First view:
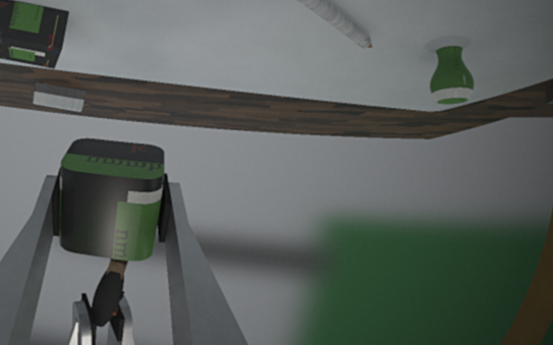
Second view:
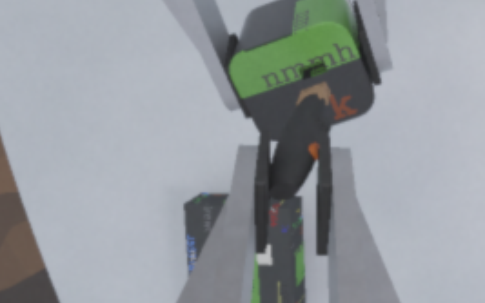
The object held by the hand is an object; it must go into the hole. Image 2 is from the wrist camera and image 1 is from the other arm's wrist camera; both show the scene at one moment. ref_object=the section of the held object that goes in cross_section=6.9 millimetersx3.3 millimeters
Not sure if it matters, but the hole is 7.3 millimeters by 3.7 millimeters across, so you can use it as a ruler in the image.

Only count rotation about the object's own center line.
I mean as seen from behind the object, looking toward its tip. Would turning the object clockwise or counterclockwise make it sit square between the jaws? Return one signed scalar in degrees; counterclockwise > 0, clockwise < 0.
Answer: -29.9
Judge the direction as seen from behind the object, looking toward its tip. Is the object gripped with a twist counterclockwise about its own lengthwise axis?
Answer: Yes
